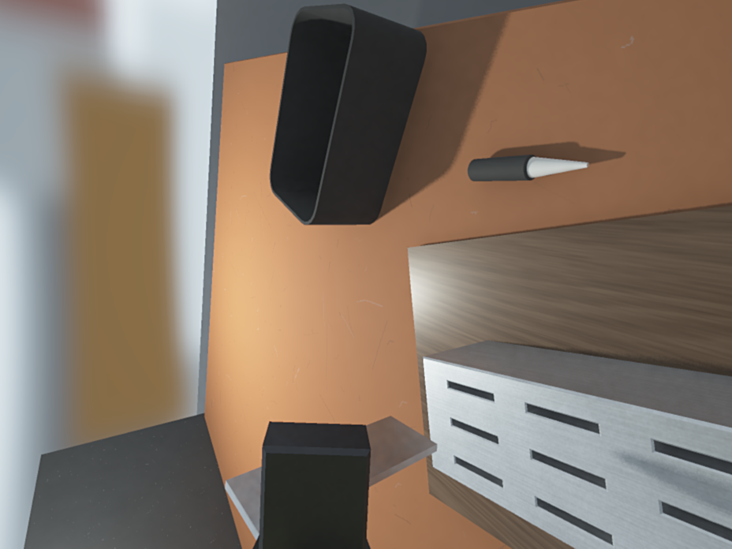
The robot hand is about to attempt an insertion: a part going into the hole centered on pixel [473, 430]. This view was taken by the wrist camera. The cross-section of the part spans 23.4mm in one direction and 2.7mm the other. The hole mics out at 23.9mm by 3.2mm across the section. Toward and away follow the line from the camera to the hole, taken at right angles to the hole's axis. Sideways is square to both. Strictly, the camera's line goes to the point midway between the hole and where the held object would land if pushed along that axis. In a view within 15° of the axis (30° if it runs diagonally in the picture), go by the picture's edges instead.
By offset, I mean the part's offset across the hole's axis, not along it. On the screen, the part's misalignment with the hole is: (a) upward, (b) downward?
(a) upward
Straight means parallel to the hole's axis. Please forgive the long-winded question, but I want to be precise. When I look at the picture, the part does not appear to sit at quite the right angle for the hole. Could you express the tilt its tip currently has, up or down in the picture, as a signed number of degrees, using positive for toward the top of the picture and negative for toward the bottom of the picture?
+2.1°
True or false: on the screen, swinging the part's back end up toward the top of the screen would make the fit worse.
False
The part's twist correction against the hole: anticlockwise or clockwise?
The twist correction is anticlockwise.
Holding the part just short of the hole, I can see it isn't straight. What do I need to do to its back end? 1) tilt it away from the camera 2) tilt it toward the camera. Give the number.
1
